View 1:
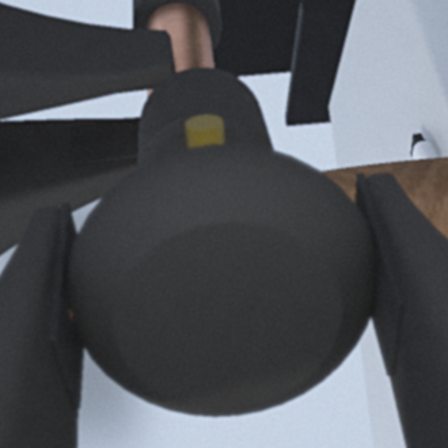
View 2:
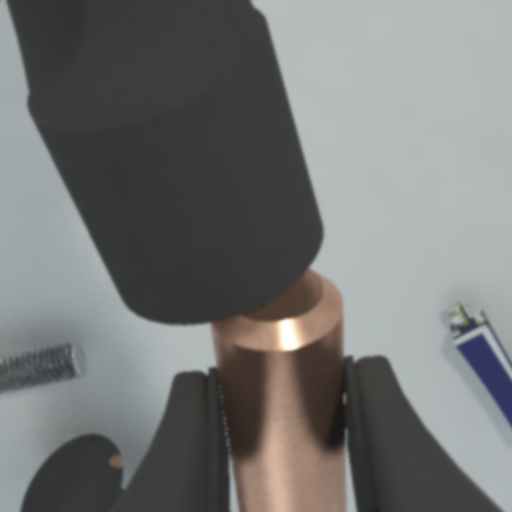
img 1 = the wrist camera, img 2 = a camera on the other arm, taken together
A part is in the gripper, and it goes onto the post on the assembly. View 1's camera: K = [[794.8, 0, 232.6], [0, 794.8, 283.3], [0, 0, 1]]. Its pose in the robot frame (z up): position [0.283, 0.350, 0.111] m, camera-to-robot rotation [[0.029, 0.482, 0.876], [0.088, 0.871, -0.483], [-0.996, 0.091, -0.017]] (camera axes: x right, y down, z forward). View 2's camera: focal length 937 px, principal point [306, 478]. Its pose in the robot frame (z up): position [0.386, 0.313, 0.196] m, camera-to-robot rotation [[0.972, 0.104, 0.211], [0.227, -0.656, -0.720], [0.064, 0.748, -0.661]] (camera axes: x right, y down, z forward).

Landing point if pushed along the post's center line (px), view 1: [201, 120]
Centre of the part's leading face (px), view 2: [220, 256]
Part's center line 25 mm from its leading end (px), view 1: [210, 190]
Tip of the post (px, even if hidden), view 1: [185, 146]
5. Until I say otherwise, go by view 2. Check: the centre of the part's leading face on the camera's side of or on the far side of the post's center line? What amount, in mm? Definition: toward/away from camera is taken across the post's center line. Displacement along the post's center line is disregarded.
4 mm to the far side
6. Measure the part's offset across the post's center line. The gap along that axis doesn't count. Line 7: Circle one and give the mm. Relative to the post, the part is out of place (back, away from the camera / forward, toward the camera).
Back, away from the camera, 4 mm
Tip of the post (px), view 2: [274, 290]
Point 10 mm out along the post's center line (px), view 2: [267, 207]
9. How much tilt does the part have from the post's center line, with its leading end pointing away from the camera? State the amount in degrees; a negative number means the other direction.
-1
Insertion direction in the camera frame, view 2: [0.04, 0.66, 0.75]
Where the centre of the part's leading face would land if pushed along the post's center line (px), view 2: [222, 275]
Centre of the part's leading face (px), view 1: [201, 127]
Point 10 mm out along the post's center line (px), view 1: [187, 179]
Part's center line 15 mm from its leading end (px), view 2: [170, 126]
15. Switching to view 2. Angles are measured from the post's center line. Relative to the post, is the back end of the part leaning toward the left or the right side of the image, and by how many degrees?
Toward the left side, 12 degrees
